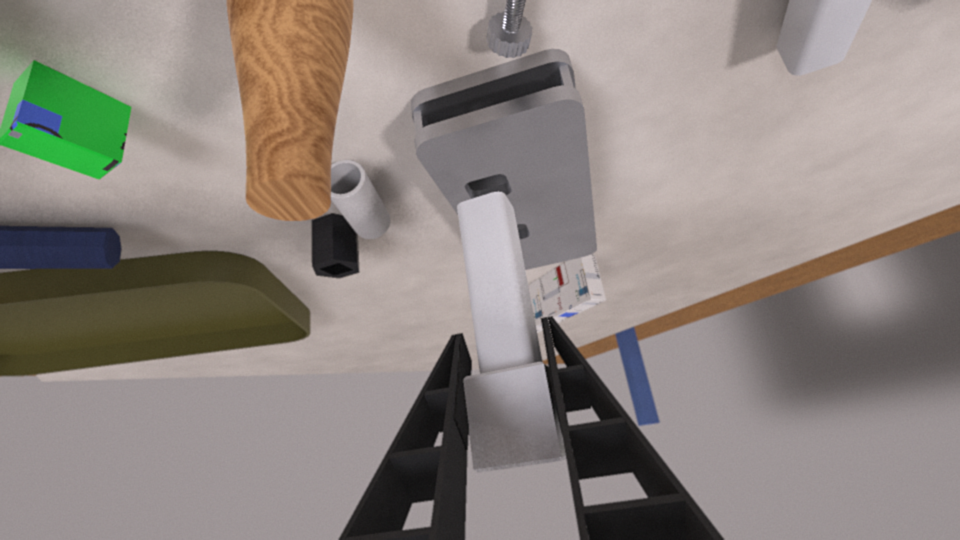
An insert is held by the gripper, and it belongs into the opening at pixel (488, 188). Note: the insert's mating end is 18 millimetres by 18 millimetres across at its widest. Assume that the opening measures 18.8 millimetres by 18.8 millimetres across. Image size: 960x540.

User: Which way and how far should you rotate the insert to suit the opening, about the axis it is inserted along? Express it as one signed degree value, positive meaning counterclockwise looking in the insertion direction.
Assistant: -4°
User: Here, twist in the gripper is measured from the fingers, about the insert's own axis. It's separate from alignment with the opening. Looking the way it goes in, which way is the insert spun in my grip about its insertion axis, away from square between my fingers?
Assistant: Counterclockwise
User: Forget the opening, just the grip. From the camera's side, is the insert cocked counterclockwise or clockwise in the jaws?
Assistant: counterclockwise
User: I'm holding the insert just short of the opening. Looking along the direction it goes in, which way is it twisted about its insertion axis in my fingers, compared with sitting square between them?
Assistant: Counterclockwise
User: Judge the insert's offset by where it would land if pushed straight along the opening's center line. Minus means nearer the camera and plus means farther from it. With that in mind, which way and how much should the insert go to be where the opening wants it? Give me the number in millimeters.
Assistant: +29 mm
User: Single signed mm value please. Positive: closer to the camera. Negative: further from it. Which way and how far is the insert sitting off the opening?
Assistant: 29
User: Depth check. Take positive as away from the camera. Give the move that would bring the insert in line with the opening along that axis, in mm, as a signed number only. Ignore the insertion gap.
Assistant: +29
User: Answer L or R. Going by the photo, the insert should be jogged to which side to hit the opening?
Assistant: R
